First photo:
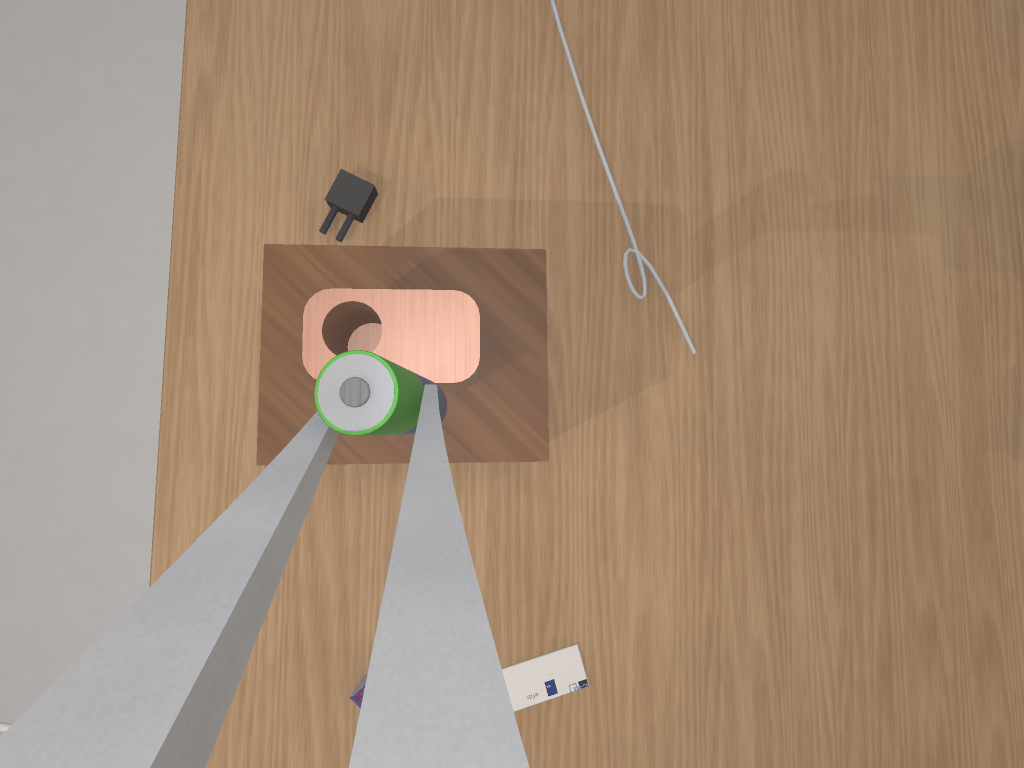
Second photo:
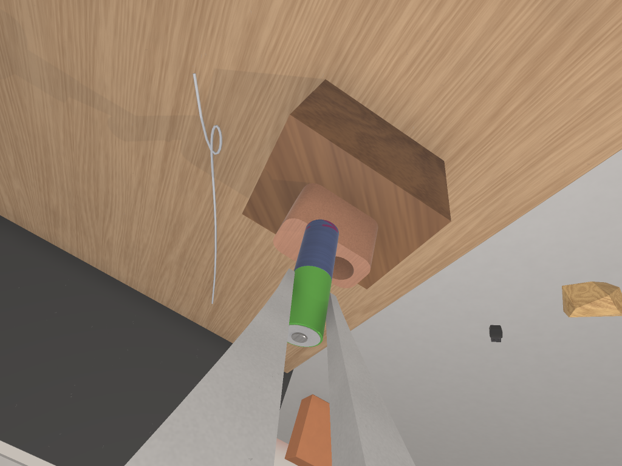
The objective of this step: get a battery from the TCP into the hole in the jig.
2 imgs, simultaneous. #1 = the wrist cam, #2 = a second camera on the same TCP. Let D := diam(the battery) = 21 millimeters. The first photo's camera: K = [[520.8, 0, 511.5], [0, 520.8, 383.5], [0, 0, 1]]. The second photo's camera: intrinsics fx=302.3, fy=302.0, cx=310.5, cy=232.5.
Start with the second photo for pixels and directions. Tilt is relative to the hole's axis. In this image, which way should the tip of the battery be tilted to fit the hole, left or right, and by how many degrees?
Right, 6.7 degrees

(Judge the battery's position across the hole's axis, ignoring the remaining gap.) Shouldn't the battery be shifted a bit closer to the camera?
No

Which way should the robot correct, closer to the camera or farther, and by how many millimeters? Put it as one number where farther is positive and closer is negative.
+37.7 mm

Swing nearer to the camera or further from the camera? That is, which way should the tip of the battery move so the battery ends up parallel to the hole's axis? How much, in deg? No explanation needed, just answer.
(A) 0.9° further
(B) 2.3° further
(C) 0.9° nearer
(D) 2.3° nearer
B

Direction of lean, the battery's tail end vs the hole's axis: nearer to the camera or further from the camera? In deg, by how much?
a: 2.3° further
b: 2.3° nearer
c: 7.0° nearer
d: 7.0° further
a
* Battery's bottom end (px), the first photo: (419, 406)
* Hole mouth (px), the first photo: (352, 330)
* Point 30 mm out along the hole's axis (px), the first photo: (332, 313)
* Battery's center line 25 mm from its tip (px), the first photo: (402, 402)
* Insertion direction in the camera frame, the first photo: [-0.08, 0.09, 0.99]
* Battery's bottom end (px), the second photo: (322, 231)
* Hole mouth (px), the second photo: (337, 268)
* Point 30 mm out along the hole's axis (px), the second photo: (327, 300)
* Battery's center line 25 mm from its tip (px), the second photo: (315, 262)
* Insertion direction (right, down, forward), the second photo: [0.28, -0.62, 0.74]
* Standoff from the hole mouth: 10.6 mm
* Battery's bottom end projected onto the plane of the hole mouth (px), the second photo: (326, 221)
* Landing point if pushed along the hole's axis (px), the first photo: (422, 407)

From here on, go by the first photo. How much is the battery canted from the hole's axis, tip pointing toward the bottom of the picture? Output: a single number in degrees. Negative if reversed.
0.2

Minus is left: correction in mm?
-28.1 mm
